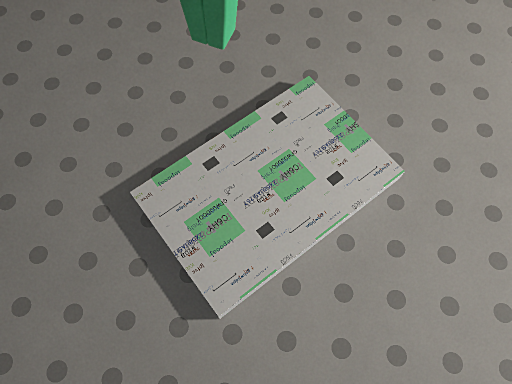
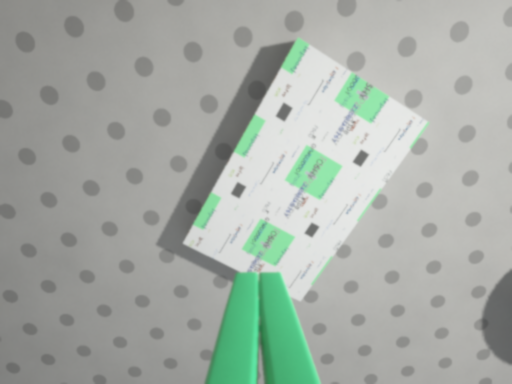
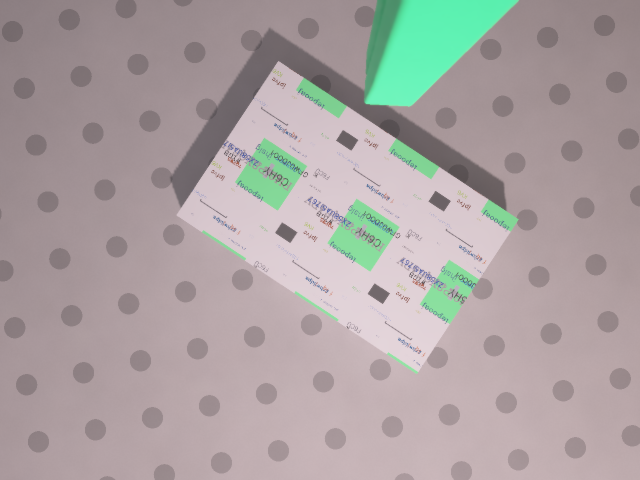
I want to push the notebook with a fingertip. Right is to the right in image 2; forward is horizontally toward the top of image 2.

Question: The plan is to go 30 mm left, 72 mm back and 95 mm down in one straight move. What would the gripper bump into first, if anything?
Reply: Nothing
